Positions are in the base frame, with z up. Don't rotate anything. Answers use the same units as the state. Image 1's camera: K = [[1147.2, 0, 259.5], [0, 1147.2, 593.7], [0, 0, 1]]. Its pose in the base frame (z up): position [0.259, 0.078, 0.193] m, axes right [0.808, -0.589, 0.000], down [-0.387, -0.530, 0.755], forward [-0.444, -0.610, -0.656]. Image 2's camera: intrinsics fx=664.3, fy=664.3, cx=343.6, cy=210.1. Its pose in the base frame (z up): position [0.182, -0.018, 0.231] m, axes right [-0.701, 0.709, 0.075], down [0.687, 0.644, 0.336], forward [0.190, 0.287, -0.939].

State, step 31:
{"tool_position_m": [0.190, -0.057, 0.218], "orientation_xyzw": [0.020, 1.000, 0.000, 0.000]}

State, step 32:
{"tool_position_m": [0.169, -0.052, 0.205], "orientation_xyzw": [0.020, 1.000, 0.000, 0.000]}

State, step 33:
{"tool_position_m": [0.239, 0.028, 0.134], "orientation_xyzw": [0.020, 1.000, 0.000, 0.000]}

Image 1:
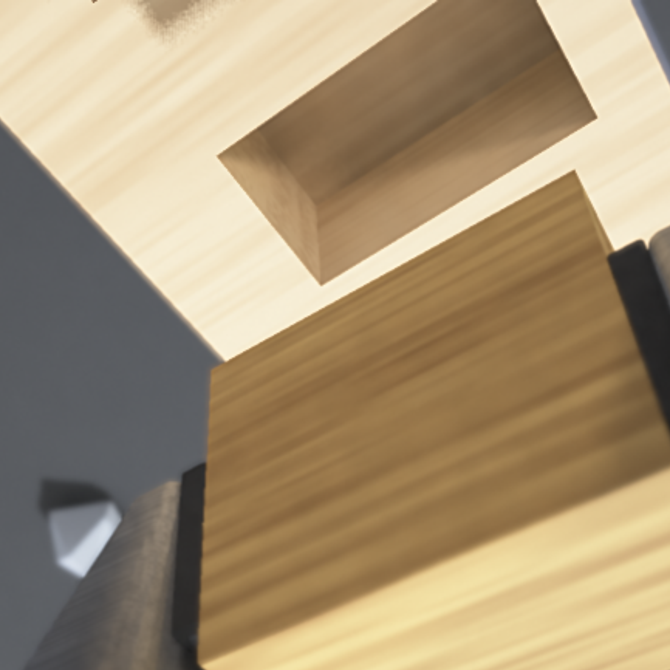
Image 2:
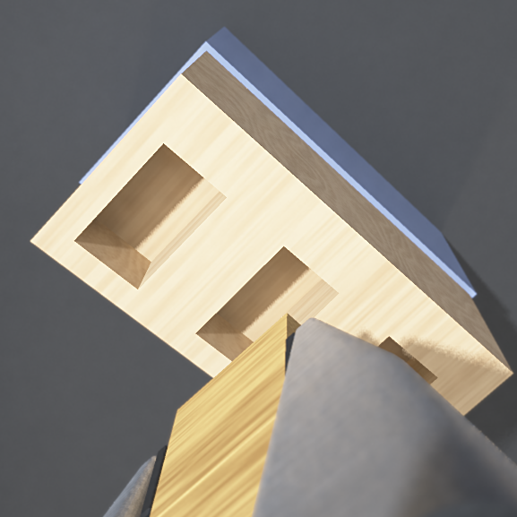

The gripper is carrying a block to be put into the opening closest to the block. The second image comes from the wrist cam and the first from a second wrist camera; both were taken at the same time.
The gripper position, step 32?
[0.169, -0.052, 0.205]
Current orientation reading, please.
[0.020, 1.000, 0.000, 0.000]
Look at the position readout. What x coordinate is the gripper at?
0.239
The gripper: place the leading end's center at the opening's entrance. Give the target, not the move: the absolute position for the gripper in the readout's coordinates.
[0.240, 0.028, 0.103]
